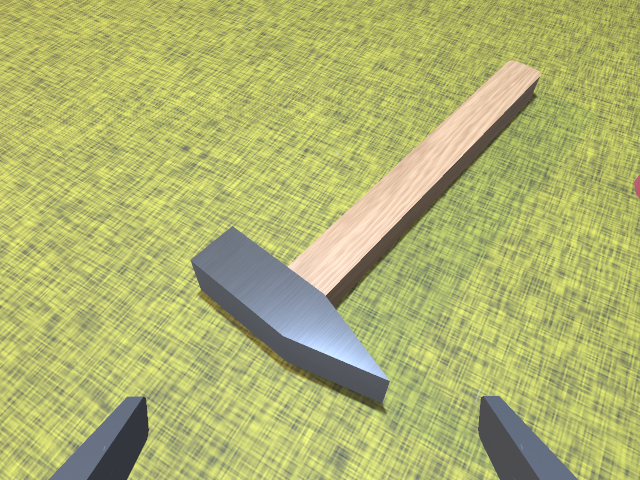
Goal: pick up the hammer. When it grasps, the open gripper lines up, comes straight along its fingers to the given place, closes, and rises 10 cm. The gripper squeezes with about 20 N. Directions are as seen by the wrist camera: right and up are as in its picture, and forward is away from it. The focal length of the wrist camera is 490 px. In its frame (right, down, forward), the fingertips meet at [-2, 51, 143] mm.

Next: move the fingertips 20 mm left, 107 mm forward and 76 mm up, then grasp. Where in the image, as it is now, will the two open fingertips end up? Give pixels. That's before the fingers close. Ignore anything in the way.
[181, 190] and [372, 191]

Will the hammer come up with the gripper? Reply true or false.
false
